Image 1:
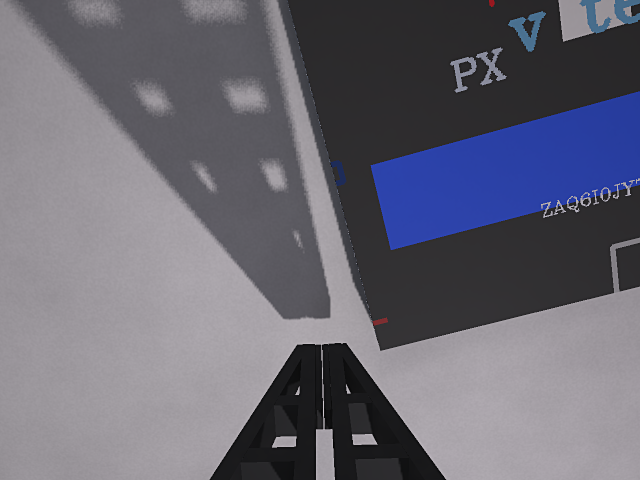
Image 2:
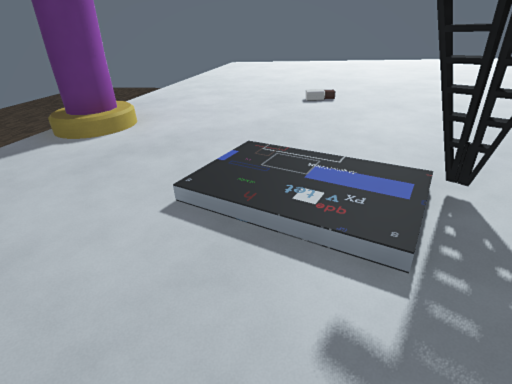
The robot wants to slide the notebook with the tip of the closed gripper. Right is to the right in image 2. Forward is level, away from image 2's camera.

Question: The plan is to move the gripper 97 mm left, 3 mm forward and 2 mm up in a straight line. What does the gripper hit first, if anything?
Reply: The notebook
